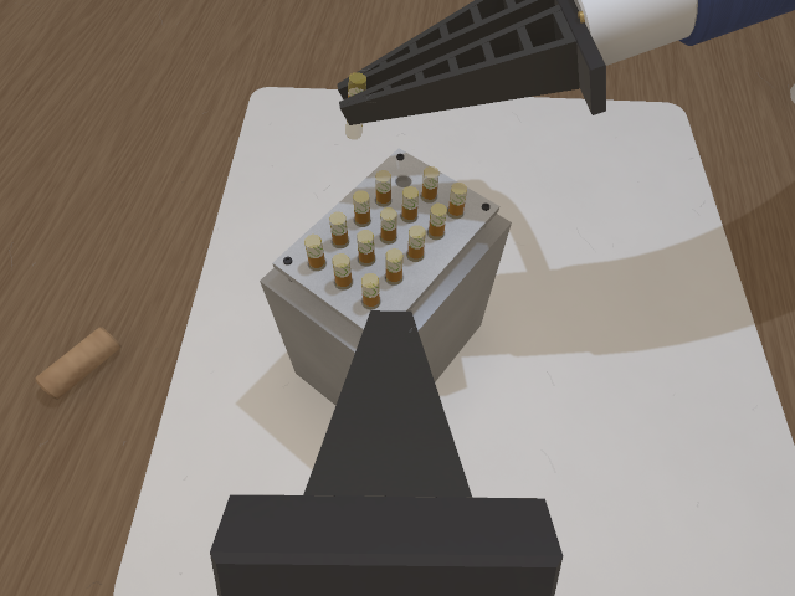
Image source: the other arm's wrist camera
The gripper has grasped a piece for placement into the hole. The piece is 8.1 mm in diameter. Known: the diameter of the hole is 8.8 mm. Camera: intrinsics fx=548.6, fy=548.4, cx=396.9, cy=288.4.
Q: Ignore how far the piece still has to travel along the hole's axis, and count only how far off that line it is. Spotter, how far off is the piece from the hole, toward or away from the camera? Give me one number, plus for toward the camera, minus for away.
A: -3.8 mm
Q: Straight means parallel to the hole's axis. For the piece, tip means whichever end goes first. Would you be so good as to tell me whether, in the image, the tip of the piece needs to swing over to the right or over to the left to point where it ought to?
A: It needs to swing 6.7° over to the right.
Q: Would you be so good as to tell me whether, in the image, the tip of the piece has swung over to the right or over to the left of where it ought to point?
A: It has swung 6.7° over to the left.
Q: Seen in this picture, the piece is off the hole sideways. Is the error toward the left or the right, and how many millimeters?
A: Toward the left, 25.8 mm
